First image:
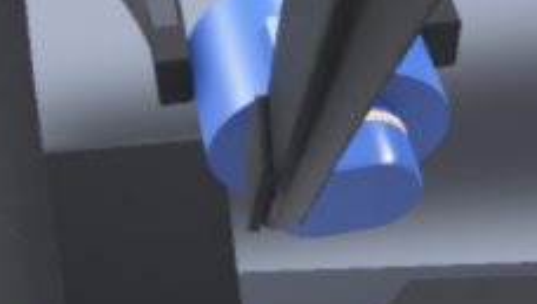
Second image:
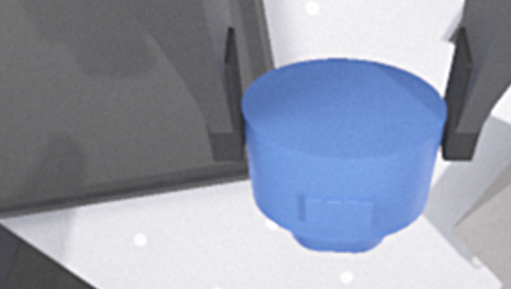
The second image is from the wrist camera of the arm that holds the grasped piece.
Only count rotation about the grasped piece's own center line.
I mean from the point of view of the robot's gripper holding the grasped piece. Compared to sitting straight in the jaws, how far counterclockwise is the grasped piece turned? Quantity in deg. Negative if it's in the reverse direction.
-3.5
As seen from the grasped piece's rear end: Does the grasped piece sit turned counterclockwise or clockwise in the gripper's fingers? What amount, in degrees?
3.5 degrees clockwise
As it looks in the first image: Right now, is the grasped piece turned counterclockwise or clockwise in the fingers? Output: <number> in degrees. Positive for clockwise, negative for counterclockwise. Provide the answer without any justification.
-3.5
